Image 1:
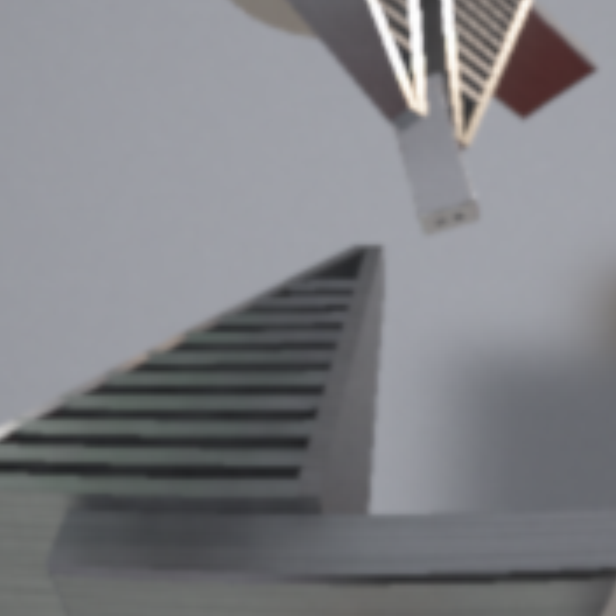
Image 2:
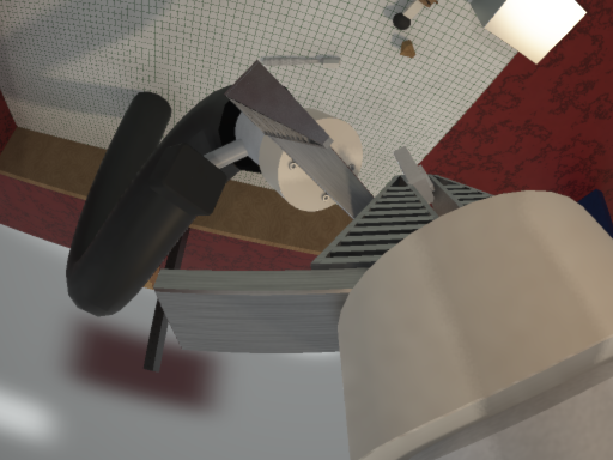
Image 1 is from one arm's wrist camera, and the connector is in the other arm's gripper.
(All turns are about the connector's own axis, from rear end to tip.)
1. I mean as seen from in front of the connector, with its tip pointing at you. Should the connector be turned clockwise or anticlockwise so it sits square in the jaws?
Anticlockwise
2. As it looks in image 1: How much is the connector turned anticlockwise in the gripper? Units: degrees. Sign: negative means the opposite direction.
-29
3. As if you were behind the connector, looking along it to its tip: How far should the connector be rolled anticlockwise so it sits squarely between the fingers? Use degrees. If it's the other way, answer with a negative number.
-29
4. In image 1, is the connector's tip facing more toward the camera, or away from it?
Toward
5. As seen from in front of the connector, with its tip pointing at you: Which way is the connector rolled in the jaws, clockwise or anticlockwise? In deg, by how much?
Clockwise, 29 degrees
